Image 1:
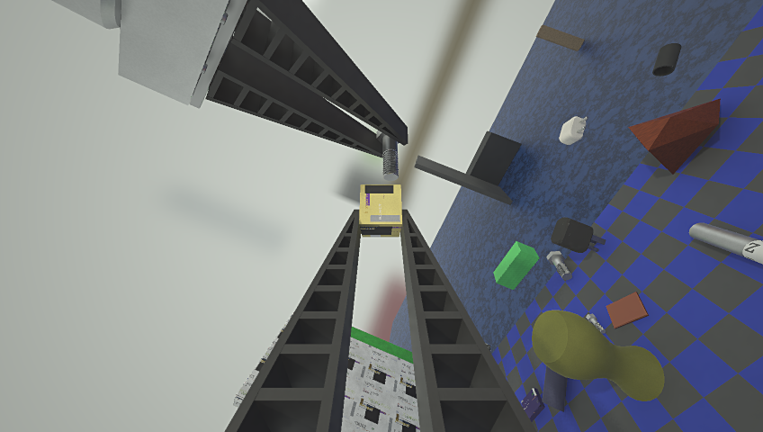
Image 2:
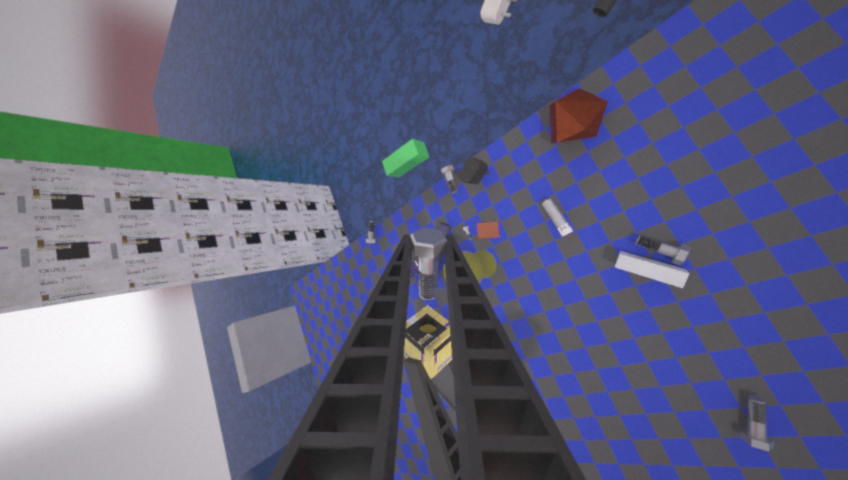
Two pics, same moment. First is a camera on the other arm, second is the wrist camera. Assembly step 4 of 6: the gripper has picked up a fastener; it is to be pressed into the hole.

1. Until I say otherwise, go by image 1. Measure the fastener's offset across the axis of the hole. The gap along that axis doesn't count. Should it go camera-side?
Yes.

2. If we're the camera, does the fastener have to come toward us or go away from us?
toward us

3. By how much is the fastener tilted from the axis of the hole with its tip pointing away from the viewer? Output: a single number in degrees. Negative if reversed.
0

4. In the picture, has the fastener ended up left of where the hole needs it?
No

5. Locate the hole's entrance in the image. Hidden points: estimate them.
[381, 194]

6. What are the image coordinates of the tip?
[390, 177]

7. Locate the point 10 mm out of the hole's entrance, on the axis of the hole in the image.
[381, 181]

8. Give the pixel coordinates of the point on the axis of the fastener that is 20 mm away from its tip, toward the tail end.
[390, 154]

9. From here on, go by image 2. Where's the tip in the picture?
[428, 294]

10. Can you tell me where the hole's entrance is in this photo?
[428, 324]

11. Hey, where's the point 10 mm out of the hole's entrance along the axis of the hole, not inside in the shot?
[428, 313]

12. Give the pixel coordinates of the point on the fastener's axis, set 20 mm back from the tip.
[428, 269]

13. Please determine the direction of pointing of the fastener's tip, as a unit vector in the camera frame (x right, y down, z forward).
[0.01, 0.86, 0.50]

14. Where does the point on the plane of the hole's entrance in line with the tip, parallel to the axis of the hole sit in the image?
[428, 313]

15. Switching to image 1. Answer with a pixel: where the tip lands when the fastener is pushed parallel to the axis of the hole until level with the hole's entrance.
[391, 198]
